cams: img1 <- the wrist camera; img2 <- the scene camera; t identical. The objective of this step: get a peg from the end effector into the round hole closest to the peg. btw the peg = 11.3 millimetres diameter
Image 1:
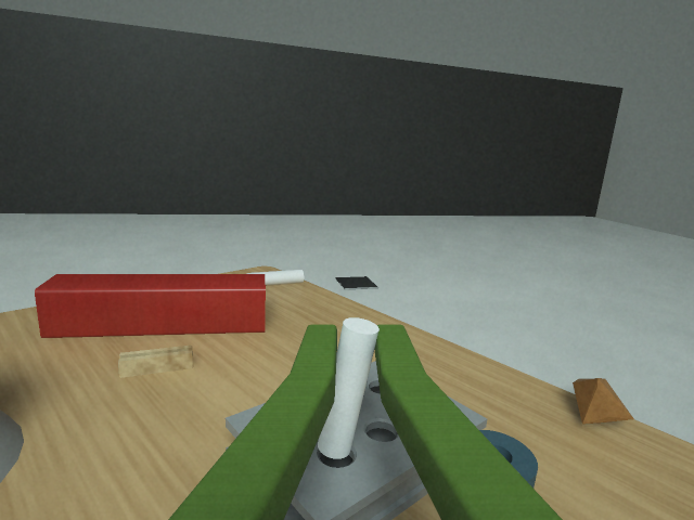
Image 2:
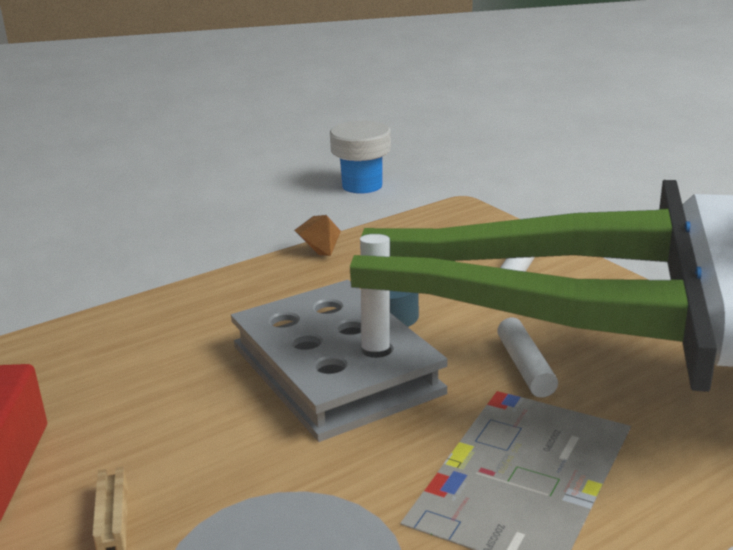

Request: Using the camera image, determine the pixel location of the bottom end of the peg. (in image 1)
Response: [334, 446]
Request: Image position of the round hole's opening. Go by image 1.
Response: [336, 453]
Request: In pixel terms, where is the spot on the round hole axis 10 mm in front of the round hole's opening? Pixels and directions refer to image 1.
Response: [338, 427]
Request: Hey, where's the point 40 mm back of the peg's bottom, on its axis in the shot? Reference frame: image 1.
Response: [357, 340]
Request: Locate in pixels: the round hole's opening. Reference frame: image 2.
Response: [377, 348]
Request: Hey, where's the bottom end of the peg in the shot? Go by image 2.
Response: [375, 345]
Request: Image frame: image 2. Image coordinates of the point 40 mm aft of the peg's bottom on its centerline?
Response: [374, 251]
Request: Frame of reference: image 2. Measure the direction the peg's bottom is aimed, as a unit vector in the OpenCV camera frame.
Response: [0.01, 0.94, 0.34]
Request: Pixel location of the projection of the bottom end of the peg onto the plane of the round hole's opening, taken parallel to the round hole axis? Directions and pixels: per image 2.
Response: [375, 350]
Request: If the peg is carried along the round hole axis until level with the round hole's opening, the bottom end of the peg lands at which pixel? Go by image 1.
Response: [333, 452]
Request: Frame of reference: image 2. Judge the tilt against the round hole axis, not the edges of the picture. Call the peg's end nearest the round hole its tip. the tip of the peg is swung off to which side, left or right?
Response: left
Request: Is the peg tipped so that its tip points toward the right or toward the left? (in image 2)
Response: Its tip points toward the left.
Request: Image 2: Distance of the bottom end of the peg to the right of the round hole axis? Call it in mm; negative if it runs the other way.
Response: -0.6
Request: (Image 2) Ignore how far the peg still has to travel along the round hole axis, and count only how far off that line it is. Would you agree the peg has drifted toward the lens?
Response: Yes
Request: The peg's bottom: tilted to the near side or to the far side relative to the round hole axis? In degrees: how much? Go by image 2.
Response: Near side, 7.5 degrees
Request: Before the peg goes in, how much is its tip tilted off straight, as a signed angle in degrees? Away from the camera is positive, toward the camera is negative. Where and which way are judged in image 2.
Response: -7.5°
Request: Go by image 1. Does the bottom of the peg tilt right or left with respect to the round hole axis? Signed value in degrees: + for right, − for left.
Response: -7.7
